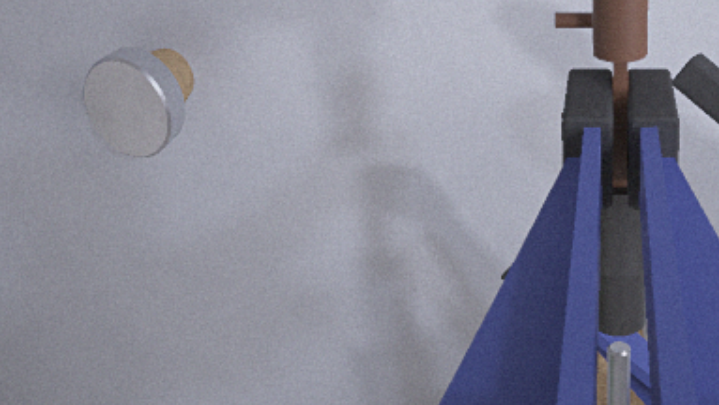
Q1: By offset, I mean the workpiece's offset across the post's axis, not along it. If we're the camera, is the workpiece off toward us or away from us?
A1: toward us
